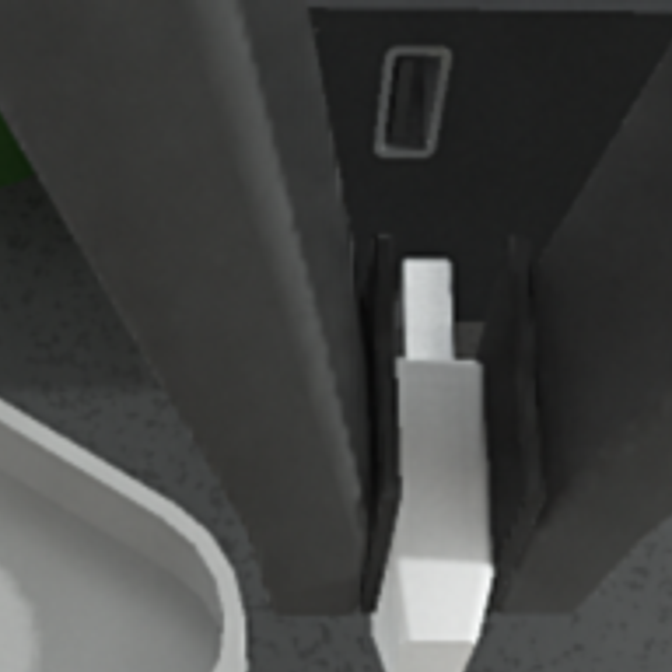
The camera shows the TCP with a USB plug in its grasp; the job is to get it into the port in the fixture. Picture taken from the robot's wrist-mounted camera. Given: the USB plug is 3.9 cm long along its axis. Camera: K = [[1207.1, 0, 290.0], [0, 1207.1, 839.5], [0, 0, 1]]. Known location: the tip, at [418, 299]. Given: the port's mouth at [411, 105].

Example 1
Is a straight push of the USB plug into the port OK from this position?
Yes. It's lined up and straight, so push it straight in.

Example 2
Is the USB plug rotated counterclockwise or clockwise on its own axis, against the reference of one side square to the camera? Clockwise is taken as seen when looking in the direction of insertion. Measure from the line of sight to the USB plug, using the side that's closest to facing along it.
clockwise
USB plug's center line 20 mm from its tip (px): [424, 481]
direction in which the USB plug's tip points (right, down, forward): [-0.01, -0.98, 0.22]
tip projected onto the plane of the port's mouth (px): [411, 104]
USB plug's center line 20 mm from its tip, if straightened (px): [425, 481]
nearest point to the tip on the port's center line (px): [418, 300]
